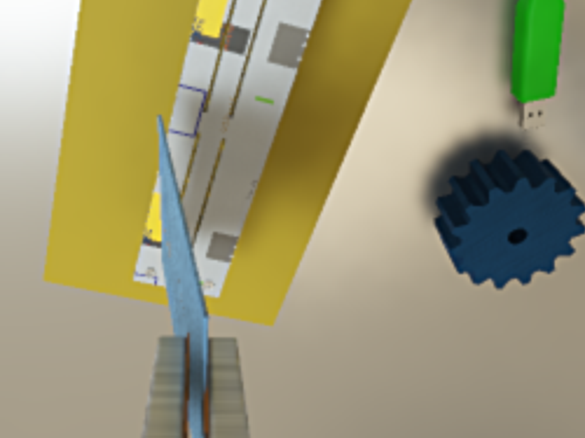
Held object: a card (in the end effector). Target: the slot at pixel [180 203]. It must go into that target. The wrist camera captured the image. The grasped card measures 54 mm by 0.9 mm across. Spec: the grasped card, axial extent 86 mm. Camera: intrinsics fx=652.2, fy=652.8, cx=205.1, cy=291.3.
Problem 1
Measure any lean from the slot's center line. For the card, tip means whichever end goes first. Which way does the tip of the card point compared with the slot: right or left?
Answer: Left
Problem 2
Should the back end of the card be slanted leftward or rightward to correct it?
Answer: It should be slanted leftward.
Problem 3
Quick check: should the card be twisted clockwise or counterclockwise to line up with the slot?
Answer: clockwise
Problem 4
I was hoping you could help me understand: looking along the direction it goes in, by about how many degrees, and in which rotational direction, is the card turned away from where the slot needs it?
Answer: 13° counterclockwise
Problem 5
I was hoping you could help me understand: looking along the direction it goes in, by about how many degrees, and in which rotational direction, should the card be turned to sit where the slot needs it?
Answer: 13° clockwise
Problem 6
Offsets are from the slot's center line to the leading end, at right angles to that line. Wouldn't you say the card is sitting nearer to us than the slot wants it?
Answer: Yes
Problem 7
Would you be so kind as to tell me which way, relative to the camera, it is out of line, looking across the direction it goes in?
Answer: Toward the camera
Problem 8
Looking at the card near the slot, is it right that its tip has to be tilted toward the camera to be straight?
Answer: No
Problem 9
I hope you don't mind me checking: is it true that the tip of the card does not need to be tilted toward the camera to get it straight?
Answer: Yes
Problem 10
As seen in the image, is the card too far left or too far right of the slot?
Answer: Too far left
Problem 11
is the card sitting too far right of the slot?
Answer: no
